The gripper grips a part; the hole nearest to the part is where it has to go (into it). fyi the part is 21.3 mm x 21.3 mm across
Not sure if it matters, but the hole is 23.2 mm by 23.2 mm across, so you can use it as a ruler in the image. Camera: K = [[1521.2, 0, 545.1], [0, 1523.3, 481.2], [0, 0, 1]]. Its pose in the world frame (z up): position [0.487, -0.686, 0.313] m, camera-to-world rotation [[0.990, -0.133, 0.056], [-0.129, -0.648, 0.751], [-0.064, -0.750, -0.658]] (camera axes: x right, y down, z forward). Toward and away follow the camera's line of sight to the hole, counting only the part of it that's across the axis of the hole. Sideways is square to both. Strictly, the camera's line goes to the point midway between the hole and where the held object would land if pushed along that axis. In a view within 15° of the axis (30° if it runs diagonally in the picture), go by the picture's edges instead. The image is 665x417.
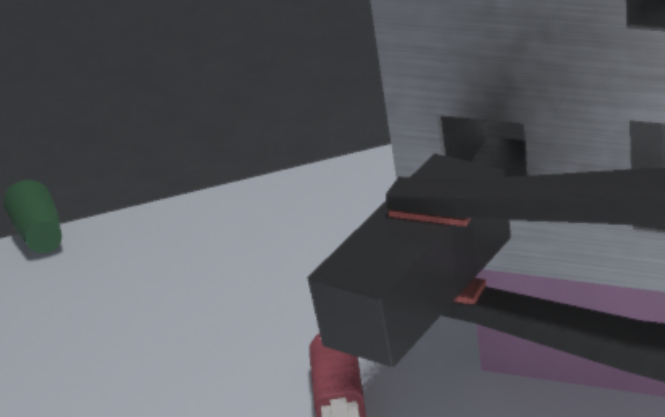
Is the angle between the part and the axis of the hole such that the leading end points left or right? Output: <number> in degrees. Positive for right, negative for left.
8
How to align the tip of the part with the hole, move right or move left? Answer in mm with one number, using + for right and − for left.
-2.7
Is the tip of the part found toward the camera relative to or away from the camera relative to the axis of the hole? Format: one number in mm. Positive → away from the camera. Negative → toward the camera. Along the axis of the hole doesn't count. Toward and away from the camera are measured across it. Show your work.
Leading end at (473, 195), hole at (484, 160)
Gap along the axis ≈ 9.2 mm
Pushed straight in, it lands at (485, 177)
Its miss has a component of 13.1 px away from the camera
Scale that way ≈ 3.01 px/mm
Offset = 13.1 / 3.01 = 4.4 mm
Final answer: 4.4
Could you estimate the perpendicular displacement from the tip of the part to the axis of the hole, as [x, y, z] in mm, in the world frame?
[0.2, -0.1, 5.1]
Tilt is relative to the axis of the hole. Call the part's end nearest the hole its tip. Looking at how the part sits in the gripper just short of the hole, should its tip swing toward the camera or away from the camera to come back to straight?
Its tip should swing 8° away from the camera.
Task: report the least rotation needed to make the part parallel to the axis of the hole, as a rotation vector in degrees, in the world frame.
[-2, 1, 11]
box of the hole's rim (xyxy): [439, 118, 528, 202]
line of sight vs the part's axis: 46°
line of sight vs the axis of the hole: 36°
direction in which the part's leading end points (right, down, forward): [0.47, -0.64, 0.61]
